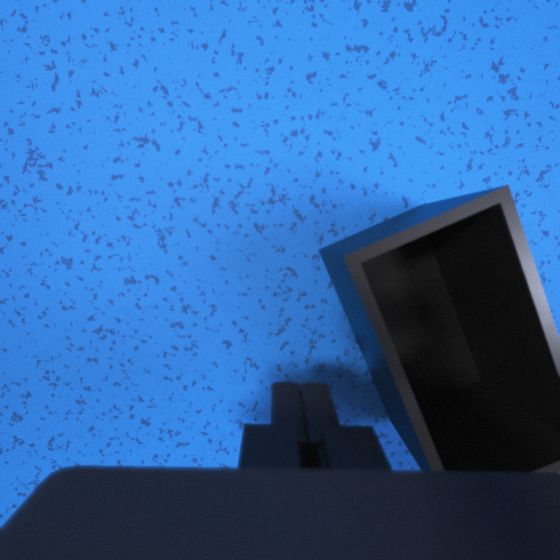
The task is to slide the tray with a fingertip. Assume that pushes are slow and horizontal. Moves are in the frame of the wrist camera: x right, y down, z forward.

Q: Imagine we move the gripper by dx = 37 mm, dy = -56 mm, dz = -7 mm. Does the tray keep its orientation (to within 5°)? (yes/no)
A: no

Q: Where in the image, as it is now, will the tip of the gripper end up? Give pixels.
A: (413, 247)

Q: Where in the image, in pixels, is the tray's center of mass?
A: (428, 331)

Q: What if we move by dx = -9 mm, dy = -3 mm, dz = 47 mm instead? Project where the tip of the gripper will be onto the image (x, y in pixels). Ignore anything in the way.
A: (273, 368)
